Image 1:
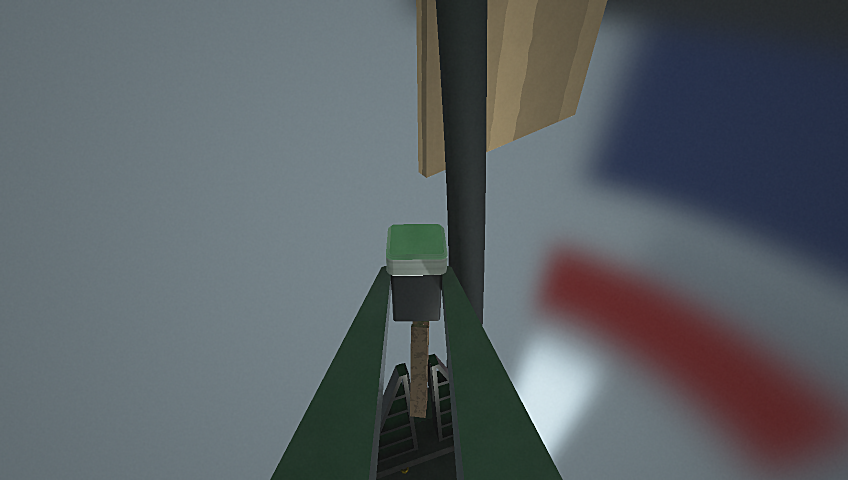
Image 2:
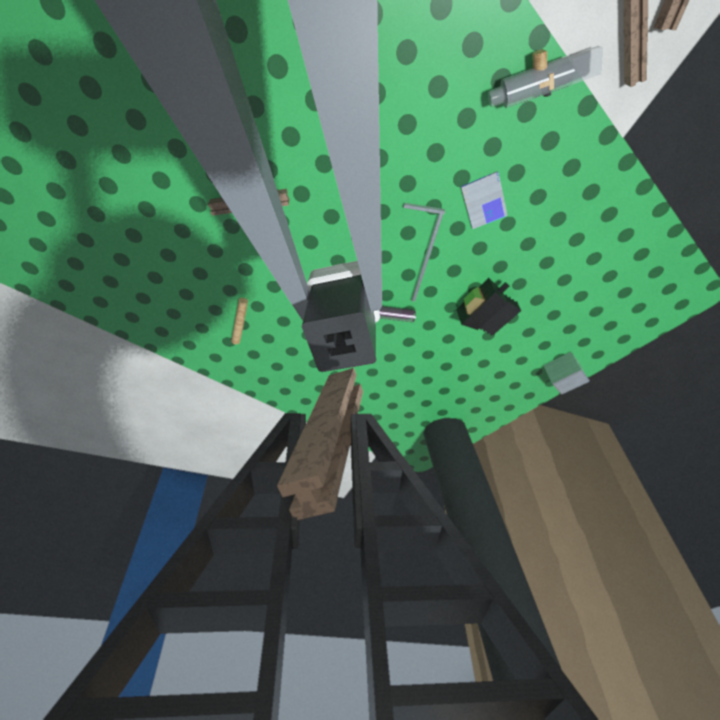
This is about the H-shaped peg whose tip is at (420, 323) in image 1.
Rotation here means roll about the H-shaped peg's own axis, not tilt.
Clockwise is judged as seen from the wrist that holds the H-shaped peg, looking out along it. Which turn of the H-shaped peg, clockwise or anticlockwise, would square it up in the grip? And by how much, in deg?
23 degrees clockwise
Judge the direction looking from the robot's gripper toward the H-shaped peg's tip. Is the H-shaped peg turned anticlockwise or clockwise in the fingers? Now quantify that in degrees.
23 degrees anticlockwise
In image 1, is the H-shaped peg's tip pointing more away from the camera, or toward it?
toward
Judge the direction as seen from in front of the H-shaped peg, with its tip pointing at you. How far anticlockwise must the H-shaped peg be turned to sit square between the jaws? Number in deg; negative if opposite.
+23
